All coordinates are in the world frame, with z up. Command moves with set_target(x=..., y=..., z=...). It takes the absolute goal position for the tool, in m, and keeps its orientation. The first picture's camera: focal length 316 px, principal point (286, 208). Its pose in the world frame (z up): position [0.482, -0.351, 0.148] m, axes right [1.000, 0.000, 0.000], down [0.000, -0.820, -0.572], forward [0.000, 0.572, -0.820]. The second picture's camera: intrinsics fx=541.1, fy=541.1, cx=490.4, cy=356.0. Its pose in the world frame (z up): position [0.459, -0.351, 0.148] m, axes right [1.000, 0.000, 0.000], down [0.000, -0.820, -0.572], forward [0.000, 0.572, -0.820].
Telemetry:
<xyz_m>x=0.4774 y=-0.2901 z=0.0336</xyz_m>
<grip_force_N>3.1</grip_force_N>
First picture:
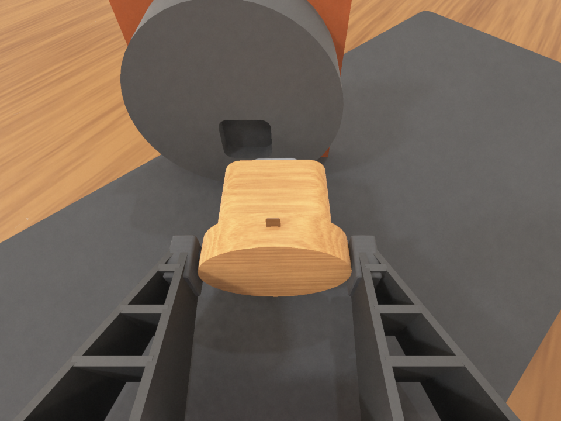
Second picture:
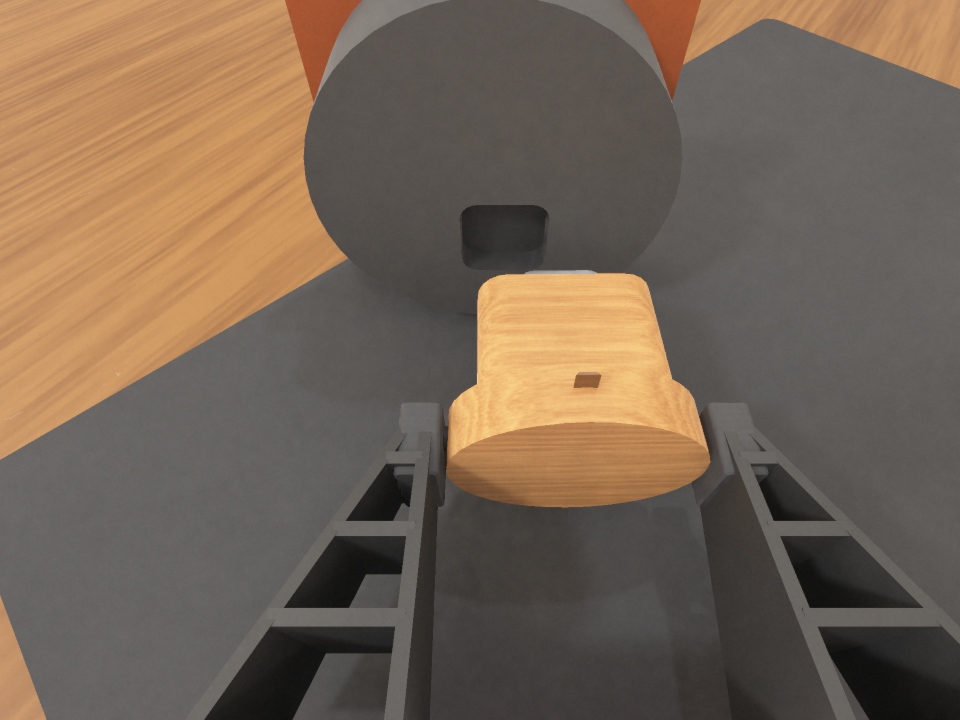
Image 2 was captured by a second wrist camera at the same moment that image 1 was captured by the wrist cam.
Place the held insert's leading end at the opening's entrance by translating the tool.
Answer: set_target(x=0.4626, y=-0.2741, z=0.0409)
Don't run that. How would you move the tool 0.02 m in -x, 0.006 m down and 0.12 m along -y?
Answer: set_target(x=0.4574, y=-0.4101, z=0.0276)
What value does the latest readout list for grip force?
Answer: 3.1 N
